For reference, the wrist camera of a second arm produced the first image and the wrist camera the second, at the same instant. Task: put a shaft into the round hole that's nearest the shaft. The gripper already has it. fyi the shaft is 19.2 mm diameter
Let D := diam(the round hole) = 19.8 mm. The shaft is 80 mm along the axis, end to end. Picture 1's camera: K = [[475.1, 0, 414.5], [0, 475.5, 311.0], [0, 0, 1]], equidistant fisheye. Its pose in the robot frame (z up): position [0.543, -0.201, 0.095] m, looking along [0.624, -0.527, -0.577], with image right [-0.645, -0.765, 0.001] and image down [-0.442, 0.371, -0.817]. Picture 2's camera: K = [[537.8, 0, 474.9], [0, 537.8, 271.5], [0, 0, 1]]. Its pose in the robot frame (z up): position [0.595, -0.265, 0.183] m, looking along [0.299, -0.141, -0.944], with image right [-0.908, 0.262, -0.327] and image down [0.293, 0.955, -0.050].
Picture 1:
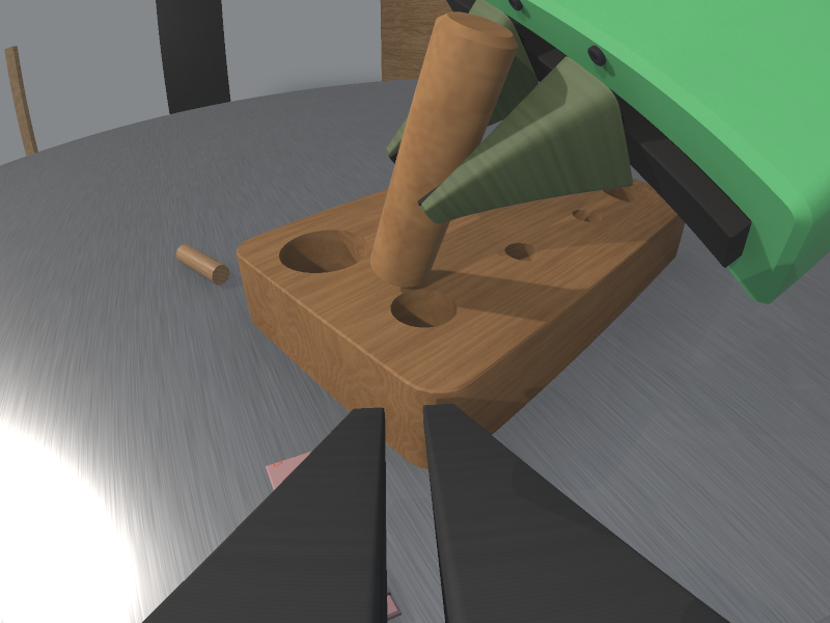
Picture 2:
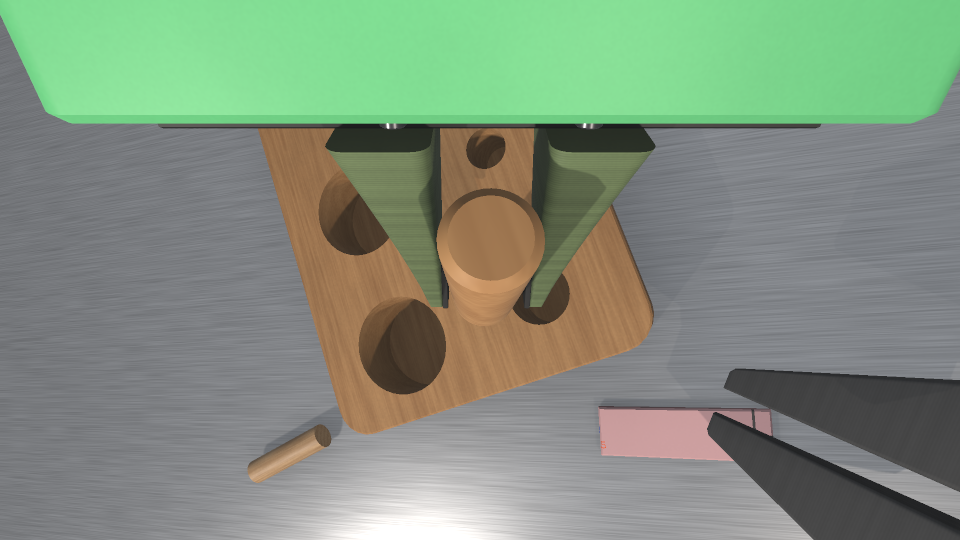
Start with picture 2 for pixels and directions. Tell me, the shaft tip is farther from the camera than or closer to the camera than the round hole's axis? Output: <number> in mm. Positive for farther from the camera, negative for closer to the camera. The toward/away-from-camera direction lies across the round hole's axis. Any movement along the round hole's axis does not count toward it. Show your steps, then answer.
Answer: Picture 2: leading end at (483, 296), round hole at (538, 293)
Picture 1: leading end at (399, 268), round hole at (423, 307)
Let g be the gap along the axis, d the offset away from picture 2's camera, and s the offset downward in picture 2
s ≈ 1.6 mm
In picture 2 it looks 17.3 mm out along the axis: 0.21 g + 0.98 d - 0.02 s = 17.3
In picture 1 it looks 12.1 mm out along the axis: 0.82 g + 0.52 d - 0.22 s = 12.1
Solving: g = 4.6 mm, d = 16.7 mm
So: 16.7
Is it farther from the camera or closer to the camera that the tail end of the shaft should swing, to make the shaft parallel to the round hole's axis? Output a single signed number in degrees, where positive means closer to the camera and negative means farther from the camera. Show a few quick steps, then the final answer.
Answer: Leading end at (483, 296)
50 mm back along its center line: (487, 268)
If it were straight, that would be at (416, 295)
The difference has a component of 64.7 px closer to the camera
At about 4.04 px/mm, that's 64.7 / 4.04 = 16.0 mm
Its tail end leans asin(16.0 / 50) = 19° that way, so its leading end points farther from the camera
So: -19
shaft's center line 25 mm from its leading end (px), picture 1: (418, 207)
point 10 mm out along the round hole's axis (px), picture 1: (424, 278)
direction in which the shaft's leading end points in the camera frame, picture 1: [-0.24, 0.62, 0.74]
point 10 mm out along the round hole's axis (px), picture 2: (531, 293)
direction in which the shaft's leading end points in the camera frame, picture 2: [0.00, 0.17, 0.98]
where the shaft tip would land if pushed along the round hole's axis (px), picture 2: (488, 296)
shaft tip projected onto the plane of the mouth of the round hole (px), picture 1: (399, 280)
